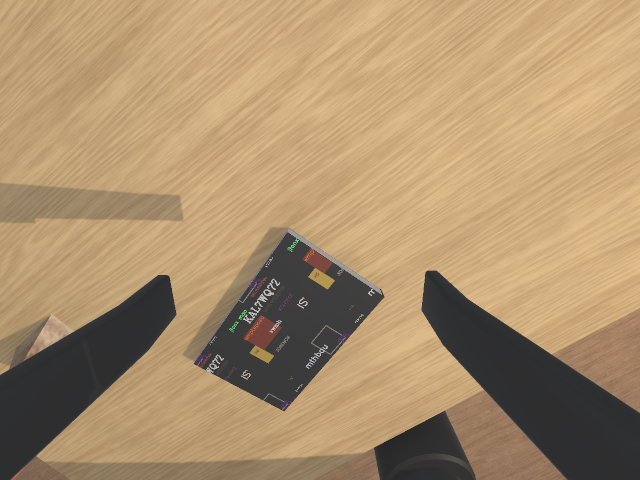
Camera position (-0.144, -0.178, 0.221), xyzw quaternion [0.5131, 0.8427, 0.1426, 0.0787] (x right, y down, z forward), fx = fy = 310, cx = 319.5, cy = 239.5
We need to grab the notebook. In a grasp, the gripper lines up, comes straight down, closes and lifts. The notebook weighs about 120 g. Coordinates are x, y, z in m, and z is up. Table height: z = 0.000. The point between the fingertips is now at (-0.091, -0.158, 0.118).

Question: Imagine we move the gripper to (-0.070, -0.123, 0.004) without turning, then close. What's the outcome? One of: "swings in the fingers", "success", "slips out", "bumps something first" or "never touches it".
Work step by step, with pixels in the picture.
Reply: Open fingertips: (274, 262) and (397, 260)
Their height above the table: 0.004 m
Way in: a finger hits the notebook at (271, 255).
Answer: bumps something first
